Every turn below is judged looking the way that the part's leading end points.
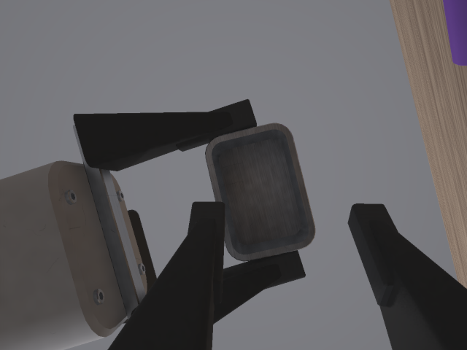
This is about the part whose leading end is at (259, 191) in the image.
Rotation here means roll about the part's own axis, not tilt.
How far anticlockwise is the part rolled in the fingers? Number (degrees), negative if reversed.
4
